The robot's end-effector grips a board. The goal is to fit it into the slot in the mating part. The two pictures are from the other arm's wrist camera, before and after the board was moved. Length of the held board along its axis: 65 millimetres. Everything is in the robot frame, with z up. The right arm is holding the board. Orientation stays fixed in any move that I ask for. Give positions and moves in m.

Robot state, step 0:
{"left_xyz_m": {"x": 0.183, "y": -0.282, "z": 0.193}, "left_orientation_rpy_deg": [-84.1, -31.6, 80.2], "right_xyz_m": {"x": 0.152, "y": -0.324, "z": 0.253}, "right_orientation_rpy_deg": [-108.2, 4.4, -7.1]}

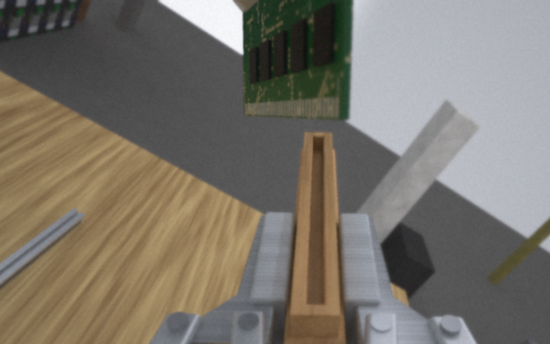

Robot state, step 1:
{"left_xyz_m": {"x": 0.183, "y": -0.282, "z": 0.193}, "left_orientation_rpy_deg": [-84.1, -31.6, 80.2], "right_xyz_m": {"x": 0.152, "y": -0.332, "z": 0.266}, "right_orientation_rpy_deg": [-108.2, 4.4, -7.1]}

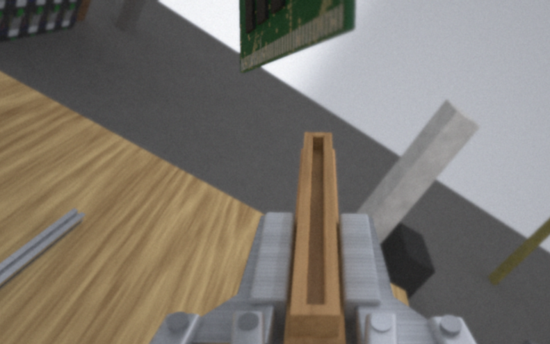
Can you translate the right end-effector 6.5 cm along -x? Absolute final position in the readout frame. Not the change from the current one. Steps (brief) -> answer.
Now at {"x": 0.152, "y": -0.332, "z": 0.266}
Move by {"x": -0.065, "y": 0.000, "z": 0.000}
x: 0.152 - 0.065 = 0.087
y: -0.332 + 0.000 = -0.332
z: 0.266 + 0.000 = 0.266
Answer: {"x": 0.087, "y": -0.332, "z": 0.266}
